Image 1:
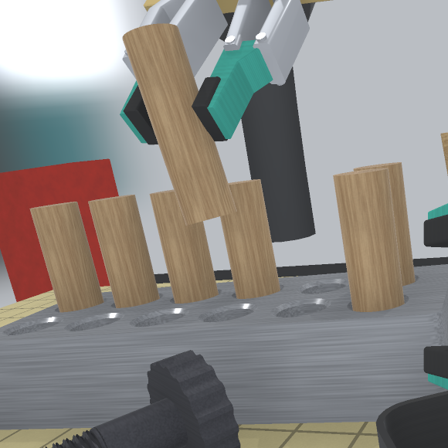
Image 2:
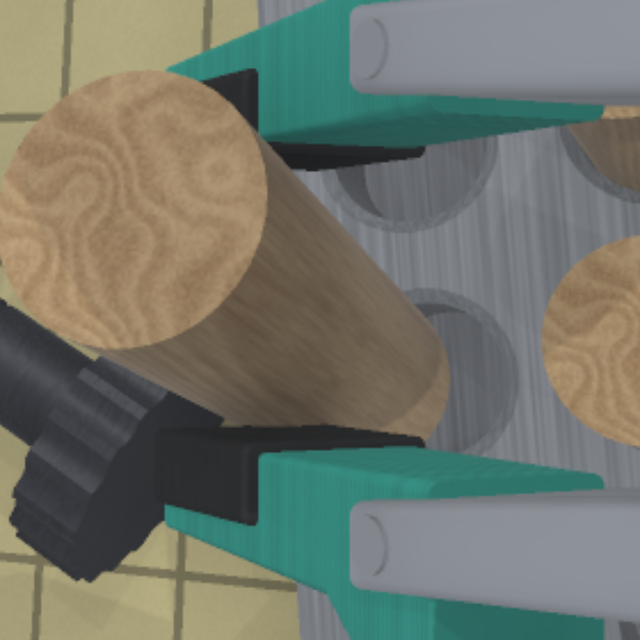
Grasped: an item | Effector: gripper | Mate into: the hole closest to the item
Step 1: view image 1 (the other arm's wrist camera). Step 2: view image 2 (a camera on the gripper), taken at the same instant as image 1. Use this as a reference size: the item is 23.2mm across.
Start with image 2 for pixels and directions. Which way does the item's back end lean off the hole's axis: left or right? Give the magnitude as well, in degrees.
1° right

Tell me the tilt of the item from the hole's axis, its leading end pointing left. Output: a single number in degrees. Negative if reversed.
1

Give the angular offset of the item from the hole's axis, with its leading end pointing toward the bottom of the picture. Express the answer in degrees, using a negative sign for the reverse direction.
8

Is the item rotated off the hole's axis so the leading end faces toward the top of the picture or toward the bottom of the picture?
Down

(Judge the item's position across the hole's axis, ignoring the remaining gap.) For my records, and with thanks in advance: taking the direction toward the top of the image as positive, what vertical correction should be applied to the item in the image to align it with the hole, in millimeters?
+1.4 mm

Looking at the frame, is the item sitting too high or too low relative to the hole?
Too low

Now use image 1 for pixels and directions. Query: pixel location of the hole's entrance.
x=228, y=312

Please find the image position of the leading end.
x=212, y=218

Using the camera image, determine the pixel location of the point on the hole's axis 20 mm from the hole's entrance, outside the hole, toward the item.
x=219, y=271

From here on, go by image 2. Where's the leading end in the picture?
x=355, y=380

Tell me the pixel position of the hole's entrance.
x=423, y=380

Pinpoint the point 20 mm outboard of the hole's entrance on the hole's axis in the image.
x=394, y=375

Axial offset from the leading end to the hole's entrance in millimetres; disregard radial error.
44.3 mm

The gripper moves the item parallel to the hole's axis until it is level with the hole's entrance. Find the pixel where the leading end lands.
x=427, y=389

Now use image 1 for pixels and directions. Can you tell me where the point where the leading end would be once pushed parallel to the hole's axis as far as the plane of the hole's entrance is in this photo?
x=231, y=311

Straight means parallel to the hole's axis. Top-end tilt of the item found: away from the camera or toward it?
The top end is tilted 5° away from the camera.

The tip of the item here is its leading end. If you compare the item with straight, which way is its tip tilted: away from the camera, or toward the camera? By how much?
Toward the camera, 5 degrees
